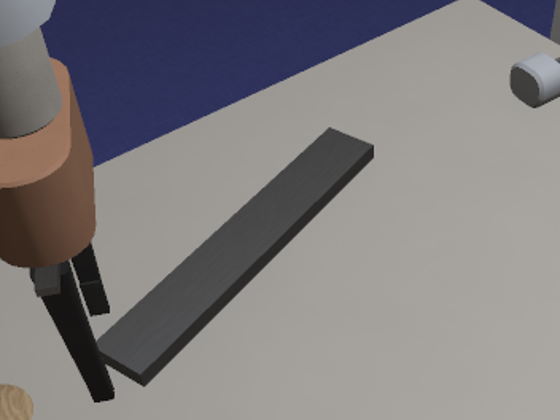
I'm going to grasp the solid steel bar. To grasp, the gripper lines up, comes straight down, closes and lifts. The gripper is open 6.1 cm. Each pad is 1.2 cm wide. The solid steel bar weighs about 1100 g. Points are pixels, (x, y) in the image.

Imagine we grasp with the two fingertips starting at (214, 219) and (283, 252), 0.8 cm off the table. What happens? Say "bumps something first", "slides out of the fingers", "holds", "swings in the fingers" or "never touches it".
holds
